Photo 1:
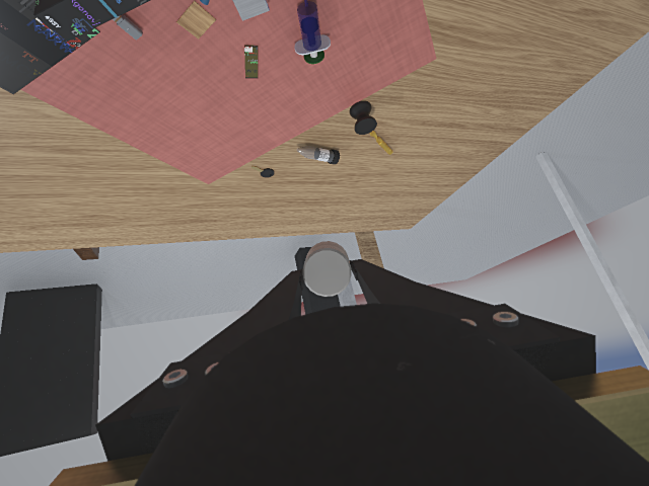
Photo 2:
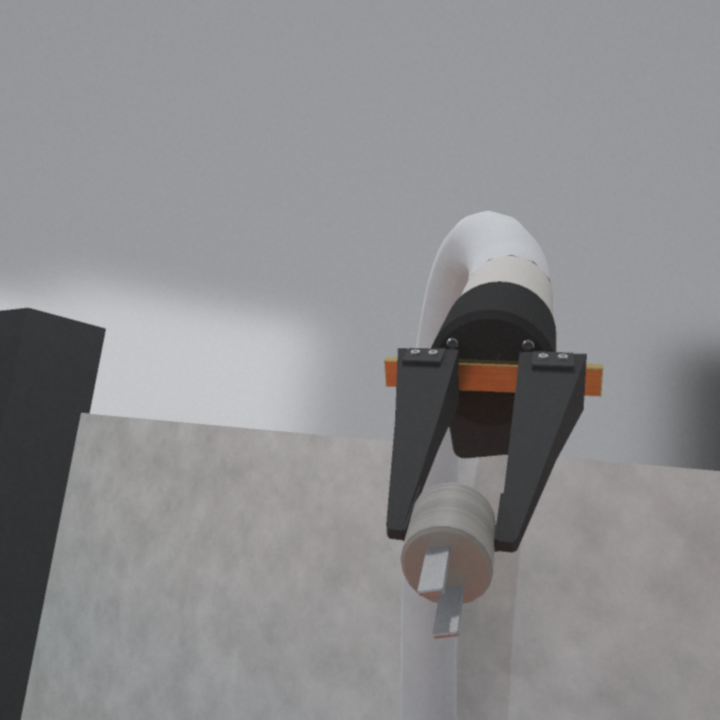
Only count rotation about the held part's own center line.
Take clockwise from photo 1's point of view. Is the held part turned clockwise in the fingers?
Yes
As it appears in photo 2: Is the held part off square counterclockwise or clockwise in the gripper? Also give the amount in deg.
Counterclockwise, 15 degrees
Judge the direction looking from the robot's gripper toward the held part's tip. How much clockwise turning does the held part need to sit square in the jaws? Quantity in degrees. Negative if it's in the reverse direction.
-15
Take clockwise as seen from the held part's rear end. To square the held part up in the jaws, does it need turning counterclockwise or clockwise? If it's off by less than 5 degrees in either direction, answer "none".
Counterclockwise
